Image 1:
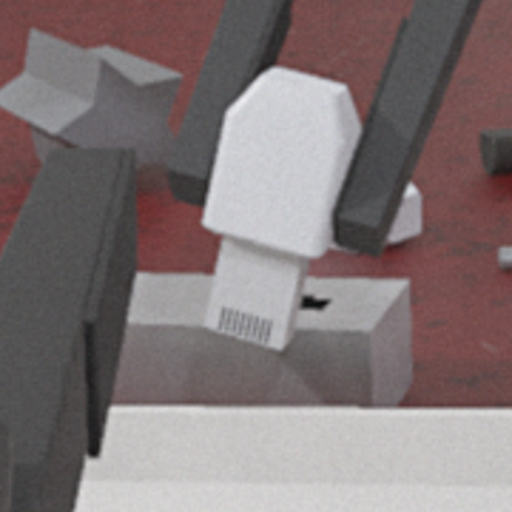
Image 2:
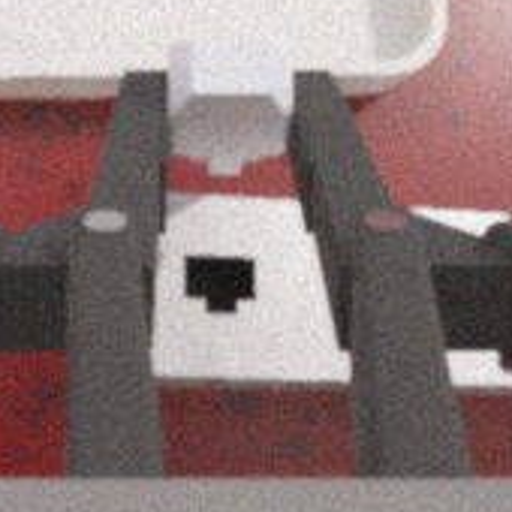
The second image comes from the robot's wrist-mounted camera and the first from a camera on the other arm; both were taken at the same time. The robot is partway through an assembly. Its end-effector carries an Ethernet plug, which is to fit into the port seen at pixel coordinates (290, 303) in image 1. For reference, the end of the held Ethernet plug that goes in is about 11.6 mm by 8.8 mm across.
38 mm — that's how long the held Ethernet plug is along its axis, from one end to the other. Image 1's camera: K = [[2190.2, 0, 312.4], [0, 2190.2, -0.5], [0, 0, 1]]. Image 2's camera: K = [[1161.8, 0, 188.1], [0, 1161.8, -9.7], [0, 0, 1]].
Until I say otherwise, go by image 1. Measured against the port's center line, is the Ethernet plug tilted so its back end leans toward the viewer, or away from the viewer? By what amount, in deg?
3° toward
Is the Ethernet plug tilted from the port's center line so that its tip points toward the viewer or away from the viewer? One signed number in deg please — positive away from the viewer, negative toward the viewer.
3
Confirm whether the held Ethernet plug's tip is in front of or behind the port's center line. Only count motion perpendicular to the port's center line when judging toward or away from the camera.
in front
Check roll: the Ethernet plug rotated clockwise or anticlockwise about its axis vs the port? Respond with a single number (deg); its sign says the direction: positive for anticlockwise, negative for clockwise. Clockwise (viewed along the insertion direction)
0
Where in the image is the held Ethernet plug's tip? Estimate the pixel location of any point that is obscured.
(248, 333)
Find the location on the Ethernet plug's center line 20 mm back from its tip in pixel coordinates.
(277, 201)
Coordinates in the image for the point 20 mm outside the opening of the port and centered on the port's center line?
(285, 174)
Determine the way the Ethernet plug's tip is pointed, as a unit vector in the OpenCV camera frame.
[-0.21, 0.96, 0.17]
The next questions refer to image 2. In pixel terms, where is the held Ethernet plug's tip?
(224, 142)
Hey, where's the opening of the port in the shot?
(220, 277)
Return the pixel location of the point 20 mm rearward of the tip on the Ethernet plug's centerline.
(227, 105)
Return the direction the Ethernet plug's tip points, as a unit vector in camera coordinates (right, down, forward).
[0.00, 0.40, 0.92]
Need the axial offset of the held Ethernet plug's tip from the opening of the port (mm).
1.6
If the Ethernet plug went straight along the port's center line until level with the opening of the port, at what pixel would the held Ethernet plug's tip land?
(221, 145)
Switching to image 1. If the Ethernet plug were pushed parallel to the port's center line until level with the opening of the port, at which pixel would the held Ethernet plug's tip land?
(248, 344)
